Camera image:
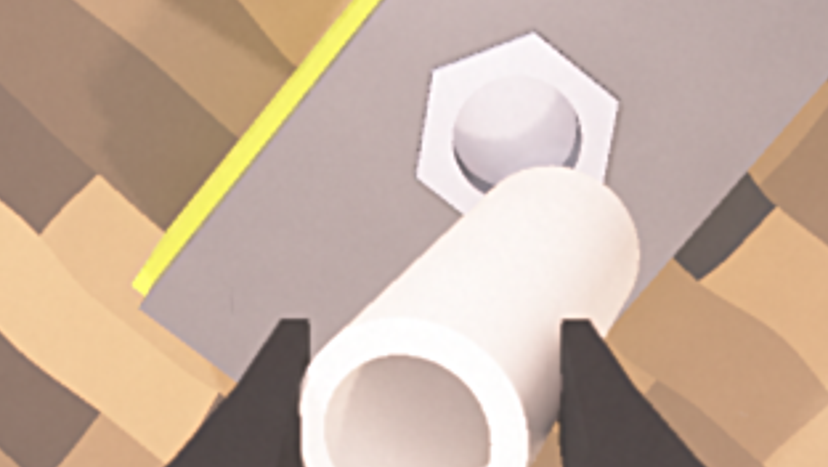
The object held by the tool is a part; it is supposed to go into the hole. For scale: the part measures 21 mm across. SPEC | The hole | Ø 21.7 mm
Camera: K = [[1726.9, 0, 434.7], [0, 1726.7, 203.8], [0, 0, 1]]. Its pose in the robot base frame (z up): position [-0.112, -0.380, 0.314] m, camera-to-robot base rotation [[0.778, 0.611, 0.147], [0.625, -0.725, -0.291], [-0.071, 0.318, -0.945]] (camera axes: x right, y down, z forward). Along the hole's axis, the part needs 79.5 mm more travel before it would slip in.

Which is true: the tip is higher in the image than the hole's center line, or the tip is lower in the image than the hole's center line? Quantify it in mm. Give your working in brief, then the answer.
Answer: Tip at [553, 251], hole at [517, 139]
Gap along the axis ≈ 79.5 mm
Pushed straight in, it lands at [521, 126]
Its miss has a component of 13.8 px toward the top of the picture
Scale that way ≈ 5.92 px/mm
Offset = 13.8 / 5.92 = 2.3 mm
Answer: Higher, 2.3 mm

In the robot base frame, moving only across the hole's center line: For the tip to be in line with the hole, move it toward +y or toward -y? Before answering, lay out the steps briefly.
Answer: Move to the right ≈ -0.7 mm, along [0.78, 0.62, -0.07]
Move toward the bottom of the picture ≈ 2.3 mm, along [0.63, -0.77, 0.09]
y: -0.7 × 0.62 + 2.3 × -0.77 = -2.2 mm
Answer: -y

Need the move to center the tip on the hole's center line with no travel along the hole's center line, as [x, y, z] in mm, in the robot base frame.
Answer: [0.9, -2.2, 0.3]

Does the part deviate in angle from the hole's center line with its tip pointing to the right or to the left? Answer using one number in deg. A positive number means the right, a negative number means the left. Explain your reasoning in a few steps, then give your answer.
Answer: Tip at [553, 251]
50 mm back along its center line: [447, 385]
If it were straight, that would be at [588, 391]
The difference has a component of 140.4 px to the left
At about 10.73 px/mm, that's 140.4 / 10.73 = 13.1 mm
Its rear end leans asin(13.1 / 50) = 15° that way, so its tip points to the right
Answer: +15

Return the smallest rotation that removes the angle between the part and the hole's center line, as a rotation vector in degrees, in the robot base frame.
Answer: [-10, 12, -1]

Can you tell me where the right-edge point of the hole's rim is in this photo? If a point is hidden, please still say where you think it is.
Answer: [582, 139]

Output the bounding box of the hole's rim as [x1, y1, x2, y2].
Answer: [451, 75, 582, 203]

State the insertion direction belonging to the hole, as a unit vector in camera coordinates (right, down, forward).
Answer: [0.00, -0.23, 0.97]
